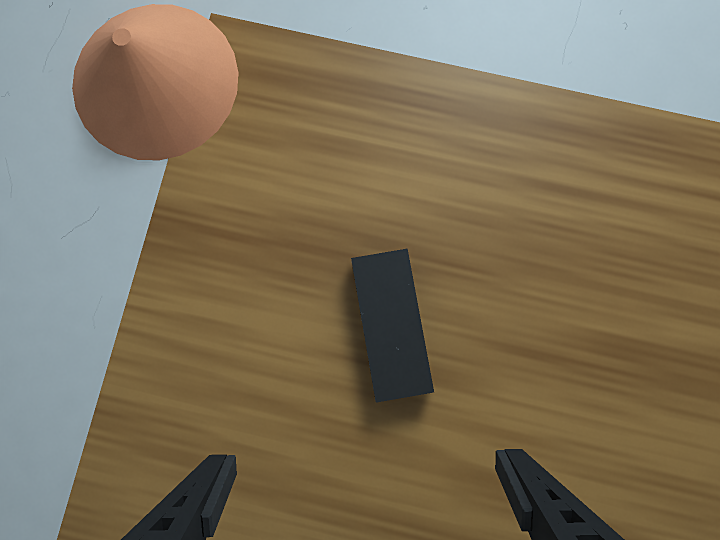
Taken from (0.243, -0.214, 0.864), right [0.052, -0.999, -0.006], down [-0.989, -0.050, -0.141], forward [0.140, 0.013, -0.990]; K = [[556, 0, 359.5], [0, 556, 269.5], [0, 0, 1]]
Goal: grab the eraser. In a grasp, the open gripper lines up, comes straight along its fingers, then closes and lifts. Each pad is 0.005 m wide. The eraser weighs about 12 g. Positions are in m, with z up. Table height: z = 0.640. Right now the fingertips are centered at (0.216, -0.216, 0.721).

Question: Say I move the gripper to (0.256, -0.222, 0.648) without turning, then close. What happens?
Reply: It's held firmly, and lifts cleanly.

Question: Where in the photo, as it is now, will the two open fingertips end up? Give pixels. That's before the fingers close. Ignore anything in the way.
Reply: (303, 319) and (468, 316)

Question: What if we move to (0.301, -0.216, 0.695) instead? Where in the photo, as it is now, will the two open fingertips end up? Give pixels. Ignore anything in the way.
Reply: (277, 168) and (480, 164)

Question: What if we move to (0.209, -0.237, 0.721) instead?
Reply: (317, 497) and (578, 492)

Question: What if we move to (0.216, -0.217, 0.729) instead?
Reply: (234, 471) and (507, 465)

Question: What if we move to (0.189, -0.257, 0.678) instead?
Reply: (388, 531) and (590, 528)
